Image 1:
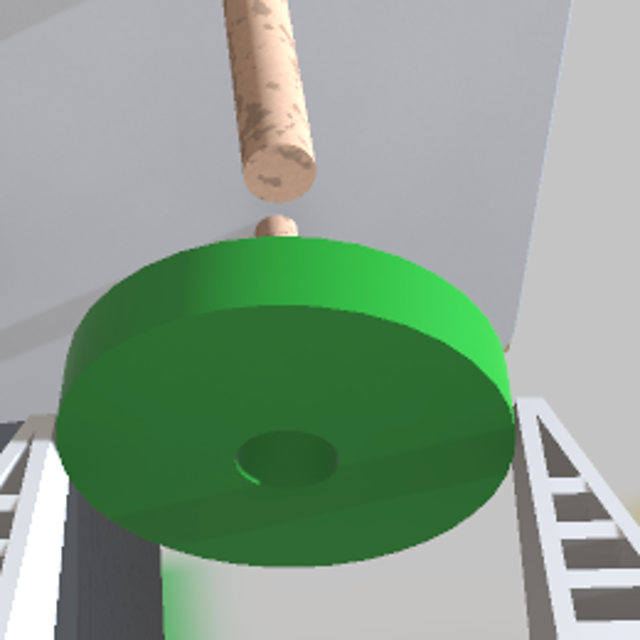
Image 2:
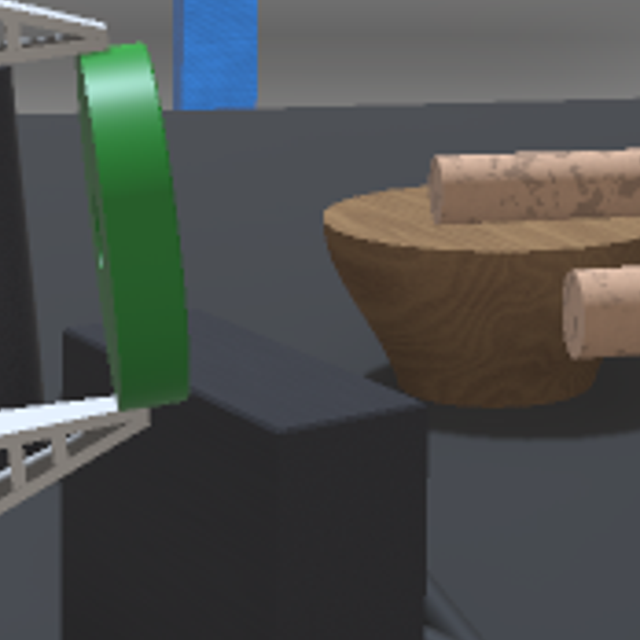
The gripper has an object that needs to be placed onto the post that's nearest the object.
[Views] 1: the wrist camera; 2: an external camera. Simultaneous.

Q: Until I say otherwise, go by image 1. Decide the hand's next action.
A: Swing the object's rear end 6.4° right, pivoting on its leading end. Move the object 2.4 mm right. Then guide it straight on.
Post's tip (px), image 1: (280, 174)
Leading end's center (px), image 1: (288, 396)
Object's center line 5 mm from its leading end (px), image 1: (287, 437)
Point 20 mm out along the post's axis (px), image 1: (298, 302)
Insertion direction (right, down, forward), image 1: [-0.12, -0.84, 0.53]
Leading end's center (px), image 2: (164, 220)
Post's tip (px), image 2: (435, 190)
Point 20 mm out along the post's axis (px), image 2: (271, 196)
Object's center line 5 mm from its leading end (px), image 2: (121, 226)
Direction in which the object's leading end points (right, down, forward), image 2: [0.94, -0.11, 0.31]
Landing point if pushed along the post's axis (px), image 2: (434, 209)
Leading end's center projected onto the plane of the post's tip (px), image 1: (259, 173)
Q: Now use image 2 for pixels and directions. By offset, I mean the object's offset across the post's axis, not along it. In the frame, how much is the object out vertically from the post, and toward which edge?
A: 2.3 mm, toward the bottom edge
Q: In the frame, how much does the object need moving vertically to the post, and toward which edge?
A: 2.3 mm, toward the top edge
